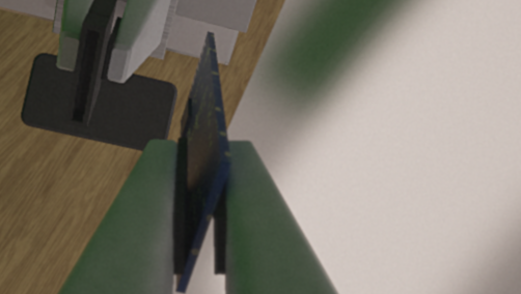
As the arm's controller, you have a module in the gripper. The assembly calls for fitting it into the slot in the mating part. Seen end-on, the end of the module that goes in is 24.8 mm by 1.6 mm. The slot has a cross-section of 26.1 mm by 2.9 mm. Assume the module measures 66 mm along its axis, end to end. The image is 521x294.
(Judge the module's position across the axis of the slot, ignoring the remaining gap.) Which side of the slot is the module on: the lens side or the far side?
the lens side

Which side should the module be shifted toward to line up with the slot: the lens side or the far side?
the far side

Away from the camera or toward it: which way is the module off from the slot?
toward

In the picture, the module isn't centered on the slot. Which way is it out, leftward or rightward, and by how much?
Rightward, 27 mm

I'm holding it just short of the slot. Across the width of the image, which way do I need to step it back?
To the left.

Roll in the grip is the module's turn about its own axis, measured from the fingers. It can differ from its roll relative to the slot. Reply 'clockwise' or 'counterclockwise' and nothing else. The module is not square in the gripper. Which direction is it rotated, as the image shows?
clockwise

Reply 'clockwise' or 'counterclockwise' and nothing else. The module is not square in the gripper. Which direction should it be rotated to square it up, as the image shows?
counterclockwise

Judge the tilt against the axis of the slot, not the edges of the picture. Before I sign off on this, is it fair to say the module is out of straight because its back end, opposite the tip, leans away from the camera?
No

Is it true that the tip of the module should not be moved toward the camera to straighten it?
No

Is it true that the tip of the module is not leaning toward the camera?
Yes
